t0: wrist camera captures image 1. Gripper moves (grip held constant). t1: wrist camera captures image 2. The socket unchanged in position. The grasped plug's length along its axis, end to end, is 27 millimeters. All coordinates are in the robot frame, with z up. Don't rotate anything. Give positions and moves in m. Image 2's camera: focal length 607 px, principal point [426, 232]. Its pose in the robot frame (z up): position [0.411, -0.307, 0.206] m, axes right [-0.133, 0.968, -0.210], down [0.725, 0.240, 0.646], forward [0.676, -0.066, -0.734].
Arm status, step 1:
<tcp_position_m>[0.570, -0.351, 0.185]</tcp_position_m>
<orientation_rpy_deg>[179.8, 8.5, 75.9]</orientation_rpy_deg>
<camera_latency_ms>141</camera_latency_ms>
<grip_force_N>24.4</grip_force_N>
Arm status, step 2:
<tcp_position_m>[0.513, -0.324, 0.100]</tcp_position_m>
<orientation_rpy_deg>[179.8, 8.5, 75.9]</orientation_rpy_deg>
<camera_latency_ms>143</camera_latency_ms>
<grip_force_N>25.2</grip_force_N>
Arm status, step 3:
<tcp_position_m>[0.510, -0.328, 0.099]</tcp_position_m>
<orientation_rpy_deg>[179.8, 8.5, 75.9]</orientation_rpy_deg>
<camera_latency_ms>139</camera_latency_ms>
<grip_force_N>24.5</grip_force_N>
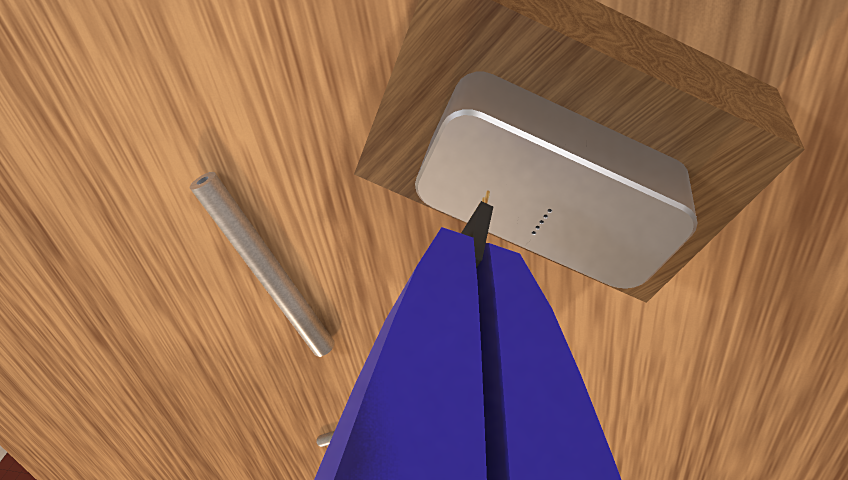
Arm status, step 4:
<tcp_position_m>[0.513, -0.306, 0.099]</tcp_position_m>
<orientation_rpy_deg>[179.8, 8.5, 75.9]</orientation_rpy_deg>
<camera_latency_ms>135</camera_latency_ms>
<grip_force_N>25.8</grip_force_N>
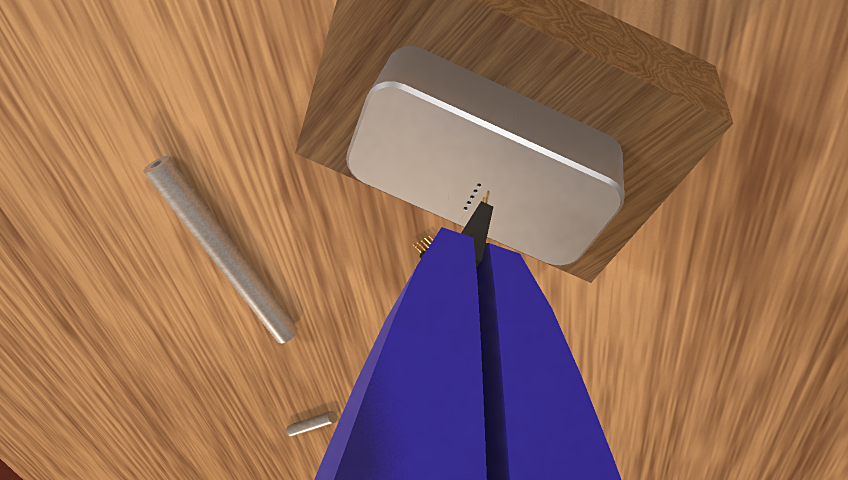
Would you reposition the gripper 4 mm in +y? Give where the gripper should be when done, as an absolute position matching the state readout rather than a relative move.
[0.513, -0.302, 0.099]
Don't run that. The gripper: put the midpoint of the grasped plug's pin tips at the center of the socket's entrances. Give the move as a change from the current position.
[0.011, -0.003, -0.016]
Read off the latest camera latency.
135 ms
